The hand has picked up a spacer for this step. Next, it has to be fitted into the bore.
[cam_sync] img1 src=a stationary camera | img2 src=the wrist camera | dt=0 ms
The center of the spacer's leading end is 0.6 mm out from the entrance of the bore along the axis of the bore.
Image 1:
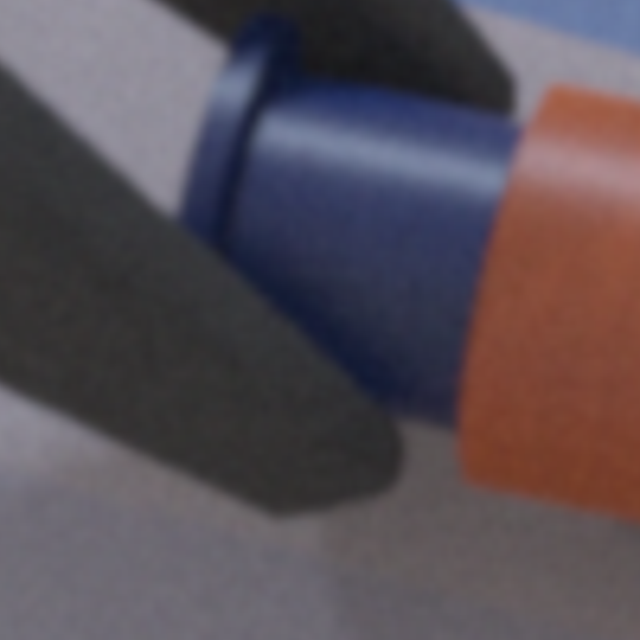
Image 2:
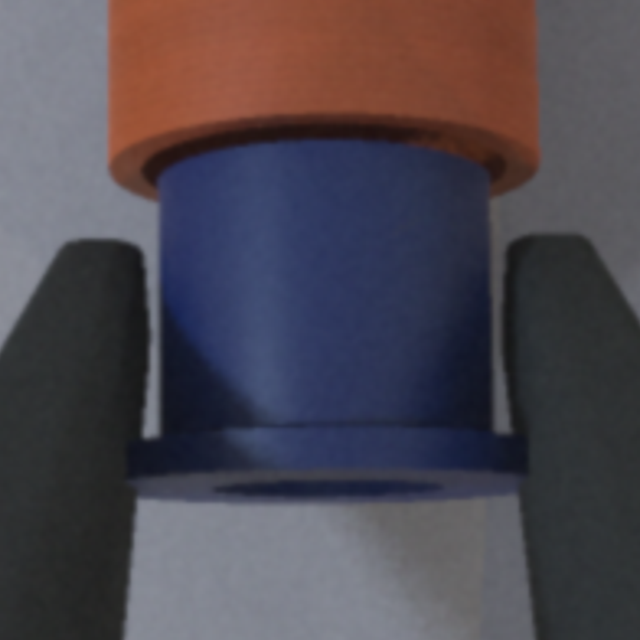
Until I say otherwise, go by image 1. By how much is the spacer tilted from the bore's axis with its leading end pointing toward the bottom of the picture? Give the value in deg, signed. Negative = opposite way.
0

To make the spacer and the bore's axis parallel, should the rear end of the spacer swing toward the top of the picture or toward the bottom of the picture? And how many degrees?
0 degrees
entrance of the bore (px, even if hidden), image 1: [513, 283]
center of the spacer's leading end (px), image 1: [502, 280]
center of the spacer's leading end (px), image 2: [324, 184]
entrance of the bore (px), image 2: [323, 173]
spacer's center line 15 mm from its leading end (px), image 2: [327, 459]
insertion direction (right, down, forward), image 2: [-0.01, -0.99, 0.11]
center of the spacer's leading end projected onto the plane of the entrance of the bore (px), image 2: [323, 173]
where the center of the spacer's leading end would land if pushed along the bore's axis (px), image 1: [513, 283]

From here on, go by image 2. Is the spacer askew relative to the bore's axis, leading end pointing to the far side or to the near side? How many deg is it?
0 degrees
